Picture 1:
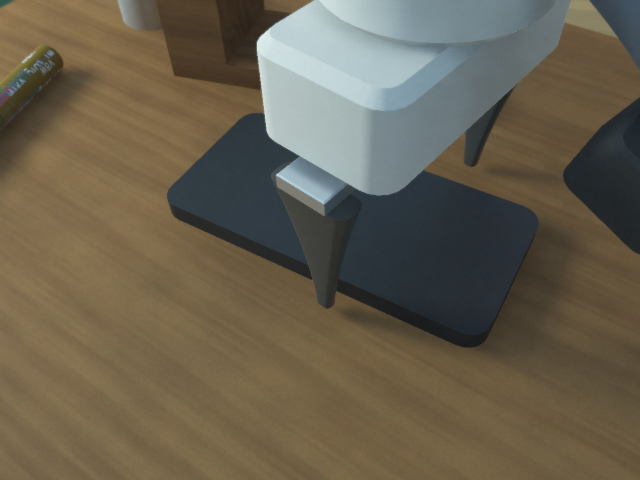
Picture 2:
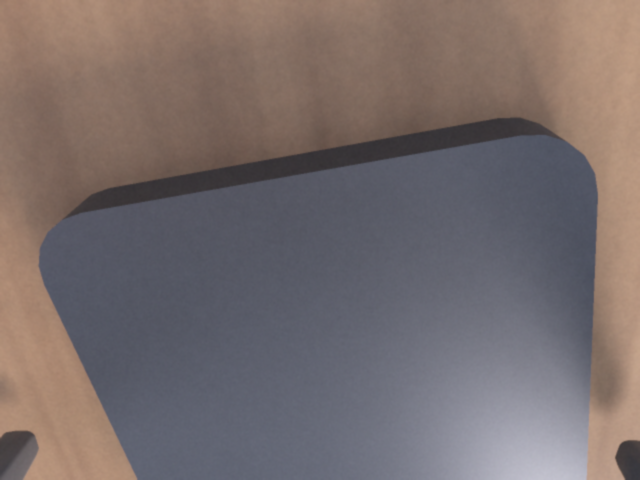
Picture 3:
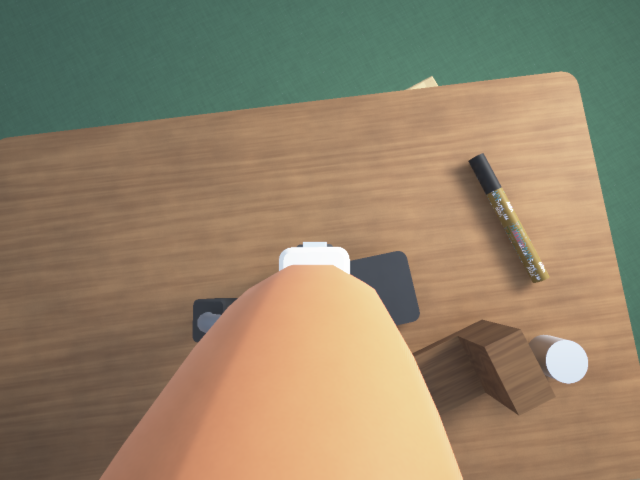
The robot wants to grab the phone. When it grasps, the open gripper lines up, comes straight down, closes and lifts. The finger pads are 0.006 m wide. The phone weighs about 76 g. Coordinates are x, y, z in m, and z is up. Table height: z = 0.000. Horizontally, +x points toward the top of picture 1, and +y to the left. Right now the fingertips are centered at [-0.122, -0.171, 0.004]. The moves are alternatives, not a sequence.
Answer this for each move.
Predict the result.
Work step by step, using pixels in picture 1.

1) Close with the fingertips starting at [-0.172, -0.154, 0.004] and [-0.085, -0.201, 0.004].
Open fingertips: [371, 325] and [462, 165]
Their height above the table: 0.004 m
Way in: clear.
The fingers overlap it by 0.005 m from their tips.
Width at the pads: 0.071 m
Once gripped, the pads press on it head-on.
Weight: about 76 g
Center of mass: [346, 212], 0.034 m horizontally from the middle of where it's gripped
The pads can hold that.
Answer: It's held firmly, and lifts cleanly.

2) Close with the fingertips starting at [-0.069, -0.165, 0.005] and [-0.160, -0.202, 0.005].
Open fingertips: [383, 143] and [495, 296]
Their height above the table: 0.005 m
Way in: a finger hits the phone at [493, 292].
Answer: A finger hits the phone on the way in.

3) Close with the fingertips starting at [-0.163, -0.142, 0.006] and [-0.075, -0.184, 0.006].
Open fingertips: [338, 304] and [424, 148]
Their height above the table: 0.006 m
Way in: clear.
The fingers overlap it by 0.003 m from their tips.
Width at the pads: 0.071 m
Once gripped, the pads press on it head-on.
Weight: about 76 g
Center of mass: [346, 212], 0.017 m horizontally from the middle of where it's gripped
The pads can hold that.
Answer: It's held firmly, and lifts cleanly.
